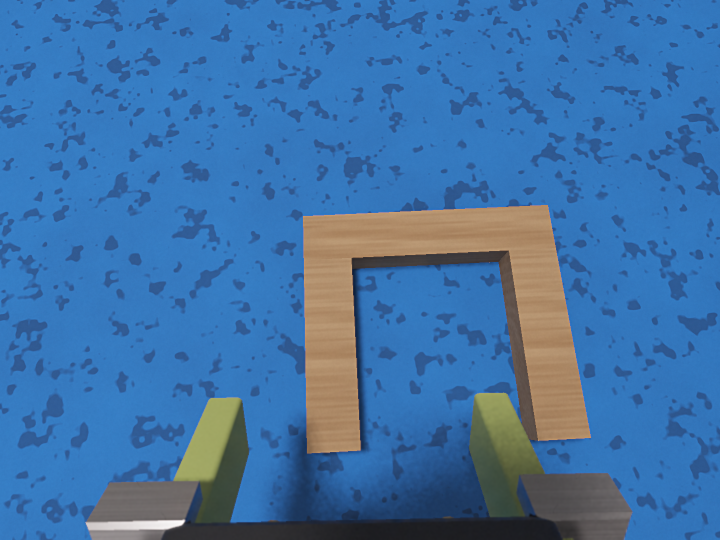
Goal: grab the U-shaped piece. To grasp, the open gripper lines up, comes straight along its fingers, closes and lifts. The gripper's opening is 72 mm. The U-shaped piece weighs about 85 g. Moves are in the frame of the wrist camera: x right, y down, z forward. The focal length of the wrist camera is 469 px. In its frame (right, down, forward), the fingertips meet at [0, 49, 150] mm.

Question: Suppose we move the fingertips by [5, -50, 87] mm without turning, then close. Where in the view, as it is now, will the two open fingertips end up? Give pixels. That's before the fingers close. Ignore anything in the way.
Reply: [298, 269] and [441, 267]

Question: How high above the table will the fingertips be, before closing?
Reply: 18 mm

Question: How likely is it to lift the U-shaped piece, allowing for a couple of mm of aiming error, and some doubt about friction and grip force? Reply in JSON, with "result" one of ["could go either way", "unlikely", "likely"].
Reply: {"result": "likely"}

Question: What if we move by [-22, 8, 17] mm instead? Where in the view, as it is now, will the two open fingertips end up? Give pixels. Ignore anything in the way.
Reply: [197, 432] and [399, 429]

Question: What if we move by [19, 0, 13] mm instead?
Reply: [310, 413] and [516, 409]

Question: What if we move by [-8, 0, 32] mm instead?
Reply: [245, 399] and [431, 395]
